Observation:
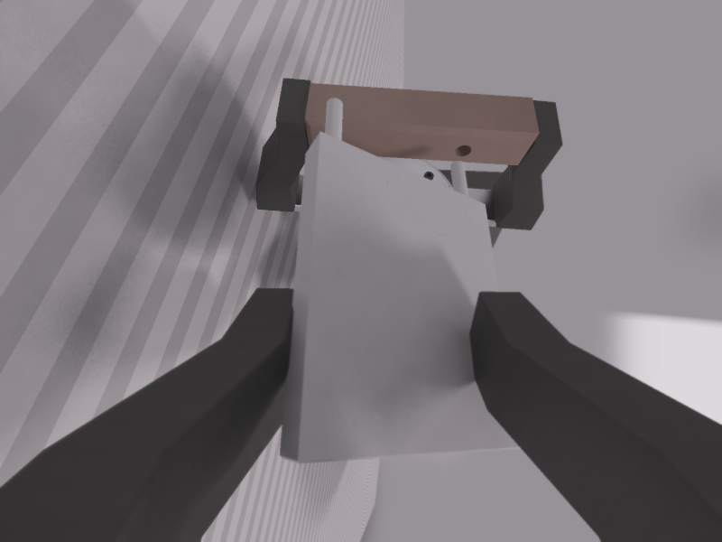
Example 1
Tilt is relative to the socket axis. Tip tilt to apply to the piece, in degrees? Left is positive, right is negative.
-3°

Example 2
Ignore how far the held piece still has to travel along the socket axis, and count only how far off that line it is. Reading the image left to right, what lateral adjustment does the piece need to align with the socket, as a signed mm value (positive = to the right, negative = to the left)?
-1 mm

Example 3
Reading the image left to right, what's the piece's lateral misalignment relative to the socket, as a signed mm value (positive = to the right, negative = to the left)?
+1 mm

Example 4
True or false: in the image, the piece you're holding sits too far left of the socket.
False

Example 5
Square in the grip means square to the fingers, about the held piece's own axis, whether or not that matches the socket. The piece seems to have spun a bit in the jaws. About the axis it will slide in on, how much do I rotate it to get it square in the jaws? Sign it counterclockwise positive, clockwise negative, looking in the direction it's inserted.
30°

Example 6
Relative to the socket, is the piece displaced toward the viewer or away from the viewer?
Toward the viewer

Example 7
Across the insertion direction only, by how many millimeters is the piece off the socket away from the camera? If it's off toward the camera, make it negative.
-14 mm

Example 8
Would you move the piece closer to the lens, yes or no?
No

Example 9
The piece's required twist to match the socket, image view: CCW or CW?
CCW

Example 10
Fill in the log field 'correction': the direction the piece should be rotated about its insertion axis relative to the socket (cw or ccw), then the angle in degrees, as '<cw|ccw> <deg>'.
ccw 30

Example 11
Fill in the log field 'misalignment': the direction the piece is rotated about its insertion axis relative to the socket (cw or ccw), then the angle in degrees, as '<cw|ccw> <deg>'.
cw 30
